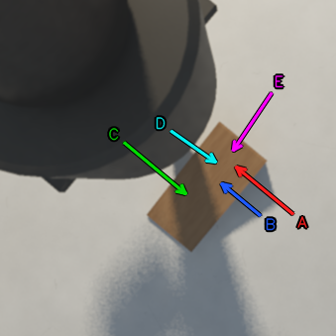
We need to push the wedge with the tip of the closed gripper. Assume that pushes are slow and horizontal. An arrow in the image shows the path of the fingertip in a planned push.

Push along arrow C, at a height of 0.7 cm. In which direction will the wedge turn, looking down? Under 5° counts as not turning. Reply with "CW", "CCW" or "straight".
CCW
